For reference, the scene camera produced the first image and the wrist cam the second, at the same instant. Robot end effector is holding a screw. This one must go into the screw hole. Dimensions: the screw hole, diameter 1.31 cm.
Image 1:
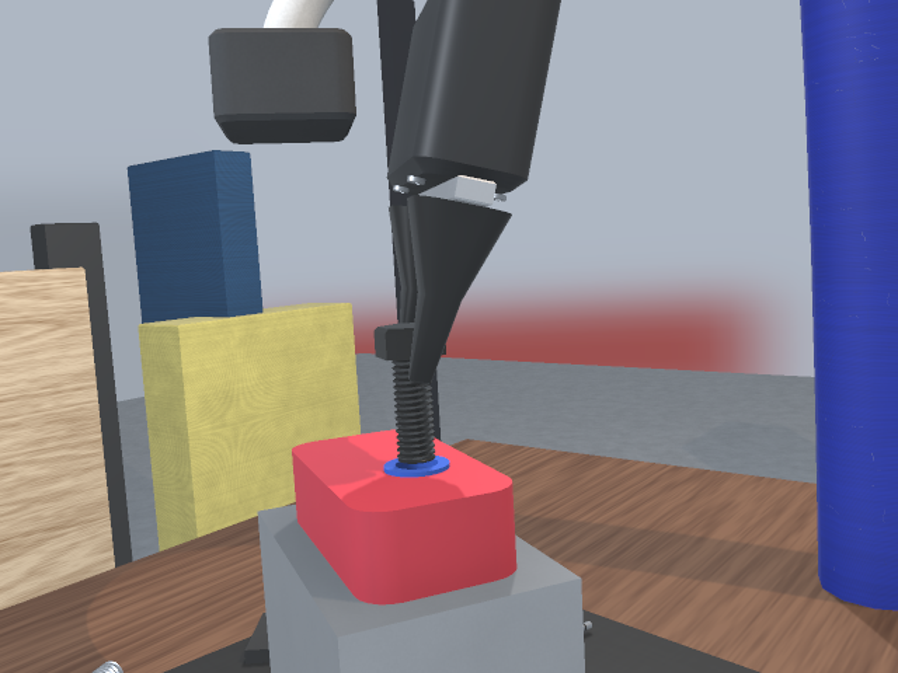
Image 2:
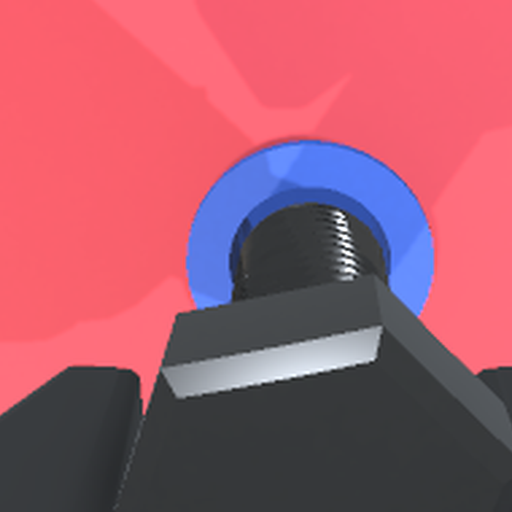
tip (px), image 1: (416, 459)
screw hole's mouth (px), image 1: (416, 463)
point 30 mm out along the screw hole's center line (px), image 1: (410, 365)
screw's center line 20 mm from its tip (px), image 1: (412, 394)
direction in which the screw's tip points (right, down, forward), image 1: [0.05, 0.99, 0.10]
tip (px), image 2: (310, 269)
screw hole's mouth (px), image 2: (310, 264)
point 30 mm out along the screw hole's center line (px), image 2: (311, 418)
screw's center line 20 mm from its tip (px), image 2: (311, 365)
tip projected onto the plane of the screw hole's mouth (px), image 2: (310, 264)
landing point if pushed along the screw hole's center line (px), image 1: (416, 463)
